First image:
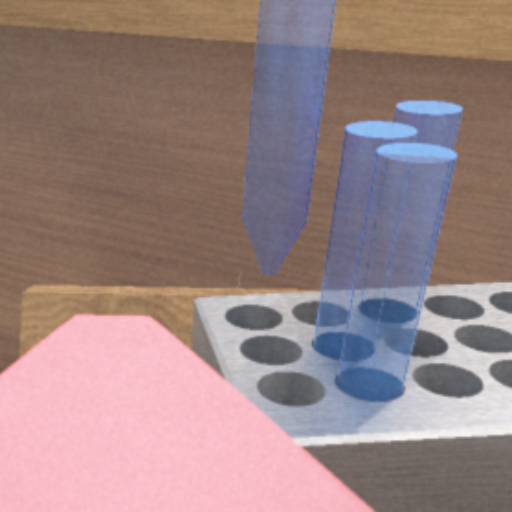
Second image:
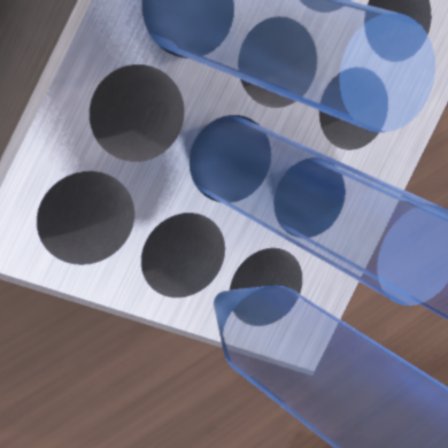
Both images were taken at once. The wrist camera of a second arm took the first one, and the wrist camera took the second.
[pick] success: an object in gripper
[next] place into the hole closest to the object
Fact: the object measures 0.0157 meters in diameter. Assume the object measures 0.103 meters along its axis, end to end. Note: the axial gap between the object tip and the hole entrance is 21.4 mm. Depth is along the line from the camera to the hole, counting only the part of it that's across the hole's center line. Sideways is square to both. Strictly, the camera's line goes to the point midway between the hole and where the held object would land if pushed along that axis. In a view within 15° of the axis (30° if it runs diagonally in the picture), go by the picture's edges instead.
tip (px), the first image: (268, 271)
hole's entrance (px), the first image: (270, 349)
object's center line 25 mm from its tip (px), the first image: (279, 174)
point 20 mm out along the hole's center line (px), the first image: (278, 281)
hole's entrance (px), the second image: (184, 255)
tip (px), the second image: (223, 301)
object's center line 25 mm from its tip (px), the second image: (303, 357)
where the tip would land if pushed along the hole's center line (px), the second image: (166, 261)
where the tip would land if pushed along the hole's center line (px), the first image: (260, 345)
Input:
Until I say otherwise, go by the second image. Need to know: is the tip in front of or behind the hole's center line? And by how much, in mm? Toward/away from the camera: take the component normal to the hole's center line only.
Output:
2.3 mm in front
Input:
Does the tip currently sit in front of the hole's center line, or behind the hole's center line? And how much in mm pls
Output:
2.3 mm in front
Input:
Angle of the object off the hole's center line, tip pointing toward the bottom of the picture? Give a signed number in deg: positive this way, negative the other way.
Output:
0
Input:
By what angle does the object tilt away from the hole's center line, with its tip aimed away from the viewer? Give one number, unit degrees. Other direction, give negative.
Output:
0
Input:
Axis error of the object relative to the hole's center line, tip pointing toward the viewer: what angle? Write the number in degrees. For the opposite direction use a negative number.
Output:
0
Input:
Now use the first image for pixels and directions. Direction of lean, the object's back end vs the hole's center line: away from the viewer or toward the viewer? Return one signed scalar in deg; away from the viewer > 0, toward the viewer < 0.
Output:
0
